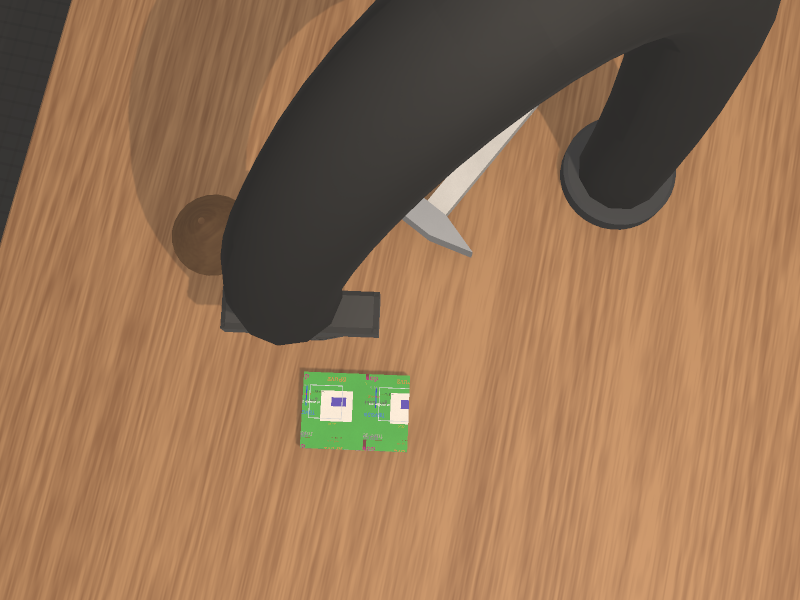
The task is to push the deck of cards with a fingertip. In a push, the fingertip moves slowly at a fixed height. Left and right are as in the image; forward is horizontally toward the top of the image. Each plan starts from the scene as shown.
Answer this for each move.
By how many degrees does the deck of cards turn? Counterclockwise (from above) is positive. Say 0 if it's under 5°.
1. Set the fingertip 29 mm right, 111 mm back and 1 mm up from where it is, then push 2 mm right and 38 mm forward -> 0
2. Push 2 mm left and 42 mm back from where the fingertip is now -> 14
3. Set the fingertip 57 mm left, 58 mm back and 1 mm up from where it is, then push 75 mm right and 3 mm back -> 0
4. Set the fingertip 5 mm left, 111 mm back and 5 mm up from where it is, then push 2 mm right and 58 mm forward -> -37
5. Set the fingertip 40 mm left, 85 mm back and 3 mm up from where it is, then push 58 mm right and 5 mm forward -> 14
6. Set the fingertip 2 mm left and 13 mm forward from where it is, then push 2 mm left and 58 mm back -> 17
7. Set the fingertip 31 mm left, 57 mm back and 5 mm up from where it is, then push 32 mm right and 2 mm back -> 0
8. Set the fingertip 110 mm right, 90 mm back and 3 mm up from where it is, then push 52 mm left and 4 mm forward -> -10
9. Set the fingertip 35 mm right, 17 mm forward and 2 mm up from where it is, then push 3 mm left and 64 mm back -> 0
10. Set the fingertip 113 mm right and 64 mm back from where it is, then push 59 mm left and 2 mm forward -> 0
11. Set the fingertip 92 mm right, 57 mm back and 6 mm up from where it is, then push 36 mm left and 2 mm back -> 0
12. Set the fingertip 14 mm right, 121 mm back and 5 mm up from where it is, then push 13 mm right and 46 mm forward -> 0
